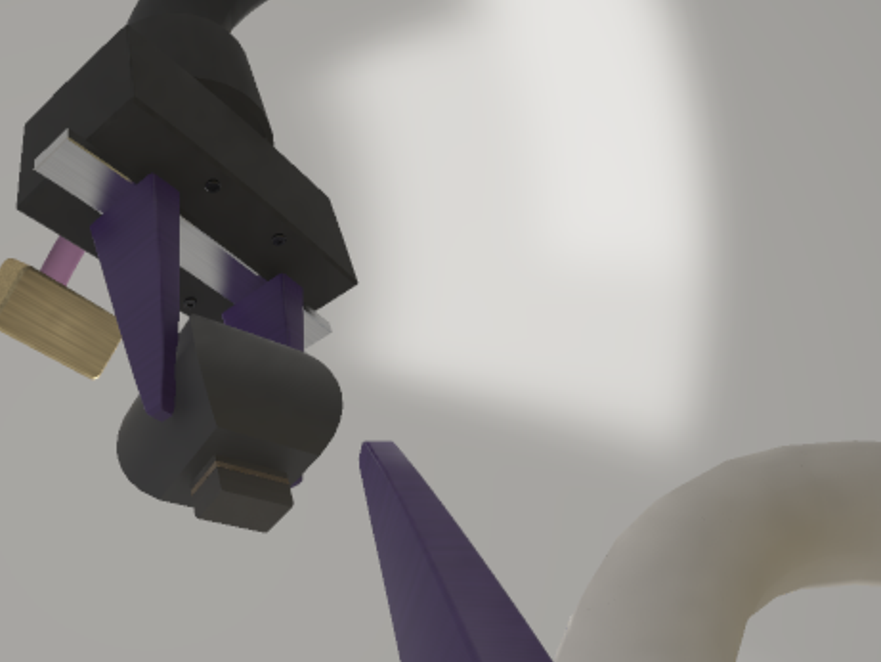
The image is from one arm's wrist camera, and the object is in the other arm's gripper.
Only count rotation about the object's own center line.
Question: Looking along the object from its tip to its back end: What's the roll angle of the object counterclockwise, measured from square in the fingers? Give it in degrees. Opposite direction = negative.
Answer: +17
